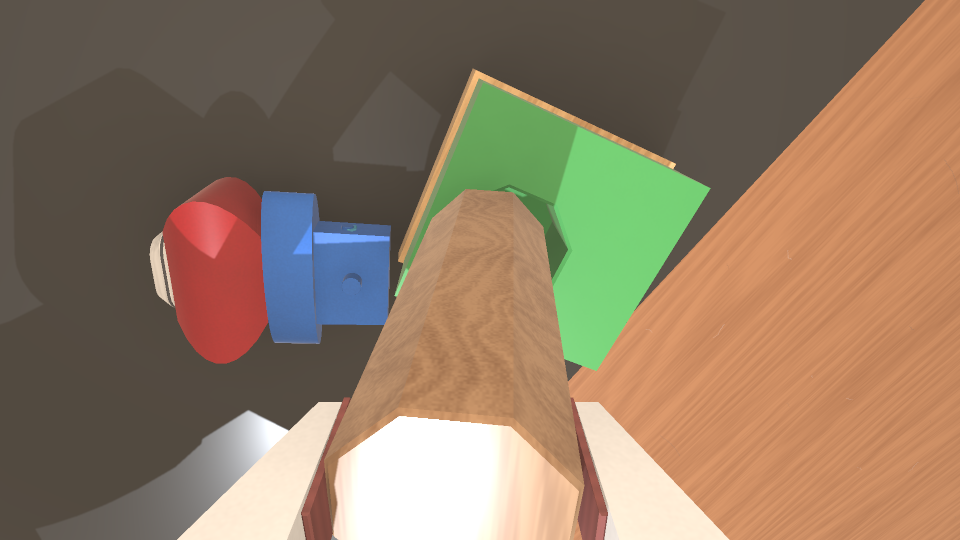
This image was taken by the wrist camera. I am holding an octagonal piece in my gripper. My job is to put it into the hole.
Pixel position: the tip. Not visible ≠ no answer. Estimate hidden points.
x=485, y=242
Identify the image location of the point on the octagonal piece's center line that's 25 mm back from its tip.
x=481, y=280
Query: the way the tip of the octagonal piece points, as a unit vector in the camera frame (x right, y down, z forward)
[0.08, -0.42, 0.90]
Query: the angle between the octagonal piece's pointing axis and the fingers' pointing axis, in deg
4.7
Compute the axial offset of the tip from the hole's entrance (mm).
1.8
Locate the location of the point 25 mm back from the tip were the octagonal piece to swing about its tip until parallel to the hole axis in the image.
x=490, y=276
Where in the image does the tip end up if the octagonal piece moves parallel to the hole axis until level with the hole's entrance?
x=485, y=240
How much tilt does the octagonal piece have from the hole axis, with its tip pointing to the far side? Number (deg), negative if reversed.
-1.0
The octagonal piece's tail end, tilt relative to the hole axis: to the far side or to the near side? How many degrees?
1.0° to the far side
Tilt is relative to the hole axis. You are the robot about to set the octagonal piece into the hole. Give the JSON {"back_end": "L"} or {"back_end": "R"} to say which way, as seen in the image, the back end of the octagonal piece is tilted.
{"back_end": "L"}
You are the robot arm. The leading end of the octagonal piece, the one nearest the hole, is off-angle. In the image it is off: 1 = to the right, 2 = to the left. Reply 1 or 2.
1
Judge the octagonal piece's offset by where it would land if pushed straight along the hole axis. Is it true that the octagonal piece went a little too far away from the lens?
No
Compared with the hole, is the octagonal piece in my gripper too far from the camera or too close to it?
It's too close to the camera.
